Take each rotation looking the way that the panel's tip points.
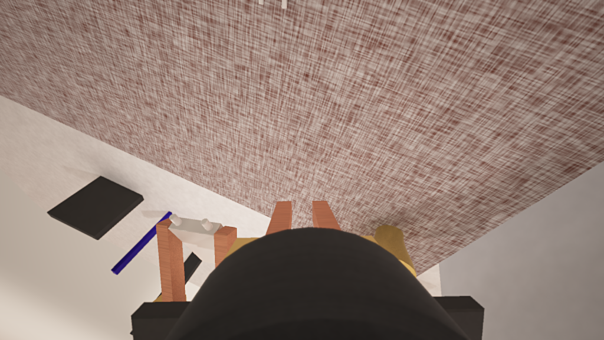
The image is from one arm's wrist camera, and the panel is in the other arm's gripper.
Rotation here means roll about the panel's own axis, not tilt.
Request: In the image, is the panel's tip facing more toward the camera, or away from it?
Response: Toward
